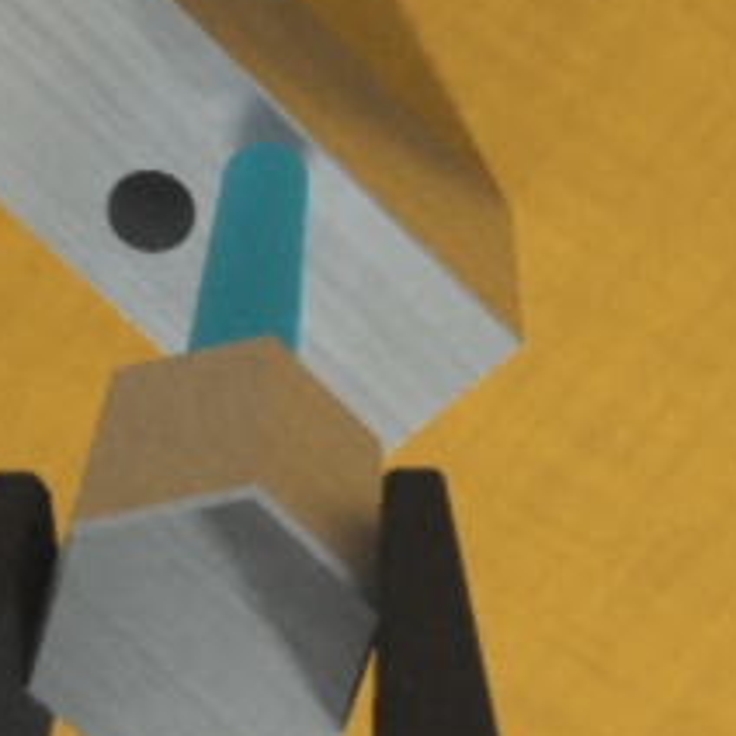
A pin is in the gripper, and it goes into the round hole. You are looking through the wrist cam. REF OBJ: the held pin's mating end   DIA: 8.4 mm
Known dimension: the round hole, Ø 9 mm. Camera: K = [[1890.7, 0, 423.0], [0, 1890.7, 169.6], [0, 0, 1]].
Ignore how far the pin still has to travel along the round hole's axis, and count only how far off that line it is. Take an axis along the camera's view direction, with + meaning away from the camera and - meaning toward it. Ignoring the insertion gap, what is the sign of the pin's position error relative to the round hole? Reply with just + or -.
-
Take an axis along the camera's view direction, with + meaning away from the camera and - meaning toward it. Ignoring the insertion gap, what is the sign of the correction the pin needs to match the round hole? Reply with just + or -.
+
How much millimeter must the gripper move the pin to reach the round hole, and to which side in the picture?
9.9 mm to the left
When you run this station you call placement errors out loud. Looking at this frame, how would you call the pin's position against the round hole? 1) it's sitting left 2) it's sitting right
2
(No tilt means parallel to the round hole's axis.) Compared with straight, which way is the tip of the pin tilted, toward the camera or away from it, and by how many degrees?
Away from the camera, 5.0°
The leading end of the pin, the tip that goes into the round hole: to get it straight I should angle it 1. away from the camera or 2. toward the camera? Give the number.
2
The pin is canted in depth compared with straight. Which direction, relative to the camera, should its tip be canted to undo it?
Toward the camera
